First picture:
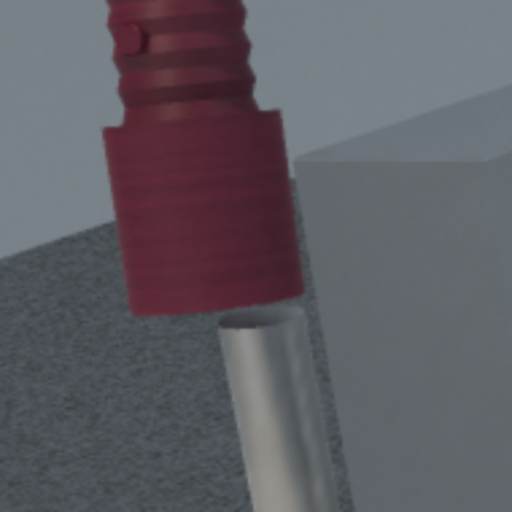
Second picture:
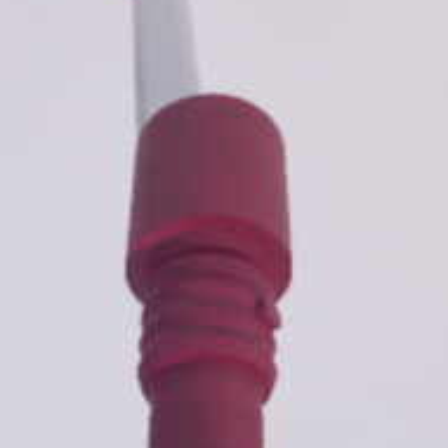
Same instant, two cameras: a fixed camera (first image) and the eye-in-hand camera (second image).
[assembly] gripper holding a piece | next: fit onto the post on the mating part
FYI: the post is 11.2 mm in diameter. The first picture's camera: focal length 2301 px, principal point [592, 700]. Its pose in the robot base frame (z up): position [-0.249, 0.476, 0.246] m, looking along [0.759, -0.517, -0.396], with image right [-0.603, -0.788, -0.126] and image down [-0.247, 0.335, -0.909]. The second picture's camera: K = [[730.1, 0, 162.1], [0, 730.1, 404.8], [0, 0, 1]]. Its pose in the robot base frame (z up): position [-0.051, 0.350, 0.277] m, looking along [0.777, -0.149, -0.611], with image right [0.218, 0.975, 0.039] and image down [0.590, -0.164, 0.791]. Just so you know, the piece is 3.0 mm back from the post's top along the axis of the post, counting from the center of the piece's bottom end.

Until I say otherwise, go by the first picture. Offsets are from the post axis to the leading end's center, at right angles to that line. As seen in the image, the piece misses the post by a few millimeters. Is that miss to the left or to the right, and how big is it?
To the left, 5 mm

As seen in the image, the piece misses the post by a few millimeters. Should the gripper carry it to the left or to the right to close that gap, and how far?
To the right, 5 mm

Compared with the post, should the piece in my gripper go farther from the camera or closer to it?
It should go farther from the camera.

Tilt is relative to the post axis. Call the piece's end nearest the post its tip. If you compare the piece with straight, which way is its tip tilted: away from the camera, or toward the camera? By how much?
Toward the camera, 8 degrees

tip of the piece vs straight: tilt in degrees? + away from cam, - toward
-8°

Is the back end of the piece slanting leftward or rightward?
It slants rightward.

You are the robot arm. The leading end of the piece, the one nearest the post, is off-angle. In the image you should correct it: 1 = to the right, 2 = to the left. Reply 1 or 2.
1
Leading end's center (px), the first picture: [218, 304]
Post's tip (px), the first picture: [260, 317]
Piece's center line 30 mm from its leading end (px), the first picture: [182, 58]
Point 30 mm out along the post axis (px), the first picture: [216, 78]
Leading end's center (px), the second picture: [209, 157]
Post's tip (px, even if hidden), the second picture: [172, 151]
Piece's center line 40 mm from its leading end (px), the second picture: [206, 385]
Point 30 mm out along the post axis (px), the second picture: [183, 288]
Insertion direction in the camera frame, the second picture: [-0.04, -0.79, 0.61]
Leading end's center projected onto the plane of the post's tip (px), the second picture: [208, 145]
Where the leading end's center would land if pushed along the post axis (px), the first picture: [222, 327]

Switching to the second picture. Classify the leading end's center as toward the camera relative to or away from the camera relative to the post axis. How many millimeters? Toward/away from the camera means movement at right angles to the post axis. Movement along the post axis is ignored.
0 mm
